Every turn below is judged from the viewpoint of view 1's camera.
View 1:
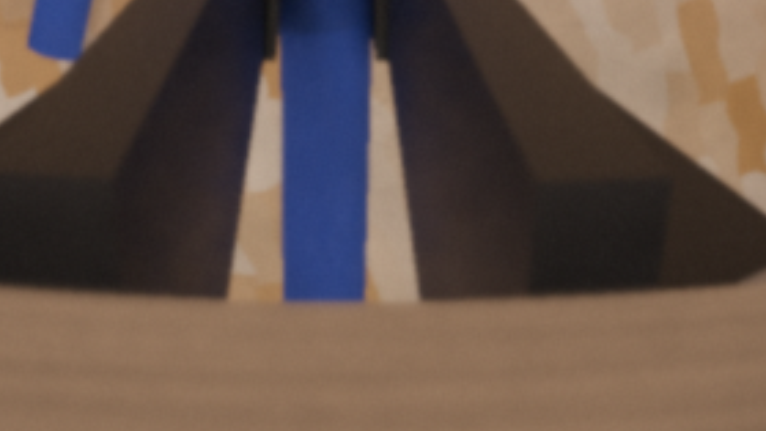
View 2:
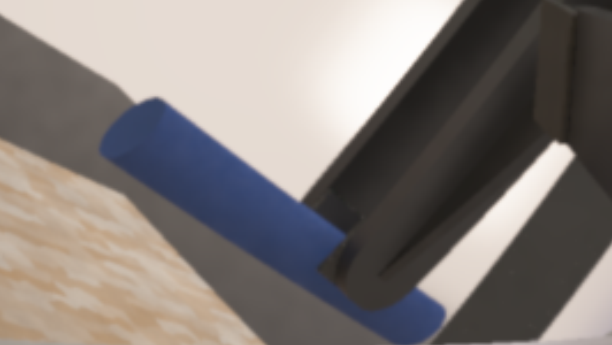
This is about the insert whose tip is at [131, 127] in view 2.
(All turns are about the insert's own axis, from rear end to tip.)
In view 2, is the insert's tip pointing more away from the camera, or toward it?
Toward
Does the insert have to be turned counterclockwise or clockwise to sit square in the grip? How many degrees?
Clockwise, 30 degrees
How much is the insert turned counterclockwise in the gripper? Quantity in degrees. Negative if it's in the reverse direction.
30
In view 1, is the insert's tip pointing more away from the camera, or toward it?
Away
